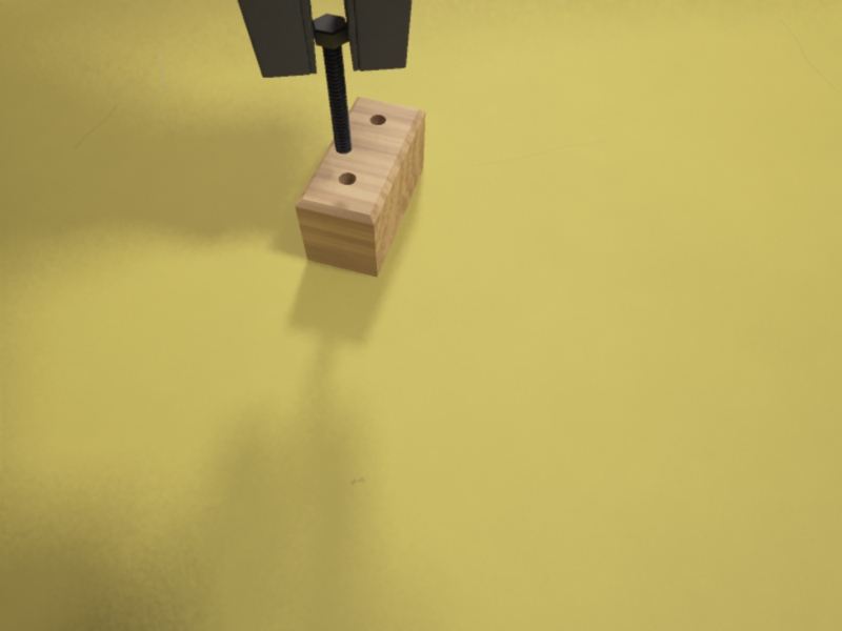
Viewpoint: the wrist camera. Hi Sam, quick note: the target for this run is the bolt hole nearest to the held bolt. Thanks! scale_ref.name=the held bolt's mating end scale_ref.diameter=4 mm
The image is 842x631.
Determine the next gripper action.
It's lined up and straight, so slide it straight in.

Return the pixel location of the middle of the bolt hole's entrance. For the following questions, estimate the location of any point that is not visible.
[347, 178]

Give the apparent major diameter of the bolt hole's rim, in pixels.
18

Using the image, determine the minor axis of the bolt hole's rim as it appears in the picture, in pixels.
13

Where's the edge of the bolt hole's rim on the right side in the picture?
[356, 178]

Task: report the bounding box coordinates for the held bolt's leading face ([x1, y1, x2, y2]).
[335, 143, 352, 154]

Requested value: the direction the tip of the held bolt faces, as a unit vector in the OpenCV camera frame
[-0.02, 0.54, 0.84]

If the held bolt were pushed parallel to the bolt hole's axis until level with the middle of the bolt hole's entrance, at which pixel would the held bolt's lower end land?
[347, 178]

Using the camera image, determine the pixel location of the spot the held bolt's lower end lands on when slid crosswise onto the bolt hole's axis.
[344, 149]
